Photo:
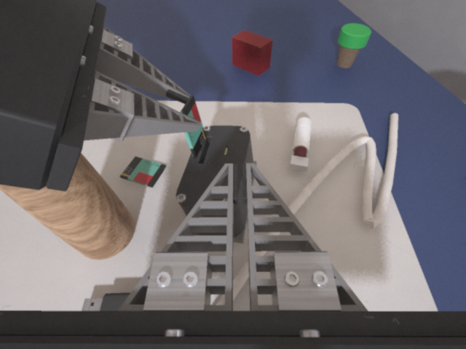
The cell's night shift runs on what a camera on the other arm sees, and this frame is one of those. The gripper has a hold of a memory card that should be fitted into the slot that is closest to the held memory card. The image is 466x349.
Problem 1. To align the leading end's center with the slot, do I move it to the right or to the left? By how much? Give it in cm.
0.27 cm right

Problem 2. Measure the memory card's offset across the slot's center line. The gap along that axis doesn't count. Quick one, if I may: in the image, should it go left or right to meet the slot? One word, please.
right

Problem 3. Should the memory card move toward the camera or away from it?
away

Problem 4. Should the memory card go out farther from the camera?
Yes

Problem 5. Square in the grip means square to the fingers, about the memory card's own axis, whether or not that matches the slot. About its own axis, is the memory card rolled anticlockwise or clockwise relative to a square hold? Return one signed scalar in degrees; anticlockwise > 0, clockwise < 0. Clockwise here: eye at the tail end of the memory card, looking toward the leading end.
-25

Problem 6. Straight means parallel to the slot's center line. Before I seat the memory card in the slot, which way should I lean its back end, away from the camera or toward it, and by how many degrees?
Toward the camera, by 9 degrees.

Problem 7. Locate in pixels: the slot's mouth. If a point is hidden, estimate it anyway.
[205, 149]

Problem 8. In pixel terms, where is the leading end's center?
[200, 147]

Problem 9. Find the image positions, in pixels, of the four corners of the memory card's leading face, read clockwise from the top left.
[203, 136], [206, 136], [196, 158], [193, 158]

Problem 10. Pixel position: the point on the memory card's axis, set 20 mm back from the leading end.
[191, 121]

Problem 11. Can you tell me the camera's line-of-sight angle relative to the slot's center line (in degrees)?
46

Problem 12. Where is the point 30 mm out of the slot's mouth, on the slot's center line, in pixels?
[193, 115]

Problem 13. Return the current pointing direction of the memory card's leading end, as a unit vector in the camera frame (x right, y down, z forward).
[0.18, 0.73, 0.66]

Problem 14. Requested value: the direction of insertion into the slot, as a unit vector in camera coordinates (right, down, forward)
[0.14, 0.62, 0.78]

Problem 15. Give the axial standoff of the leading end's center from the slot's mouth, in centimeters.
0.56

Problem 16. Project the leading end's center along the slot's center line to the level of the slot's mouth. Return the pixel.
[202, 152]

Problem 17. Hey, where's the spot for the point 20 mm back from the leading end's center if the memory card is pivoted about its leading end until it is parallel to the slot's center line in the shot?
[192, 124]

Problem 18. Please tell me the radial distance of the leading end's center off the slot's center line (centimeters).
0.34
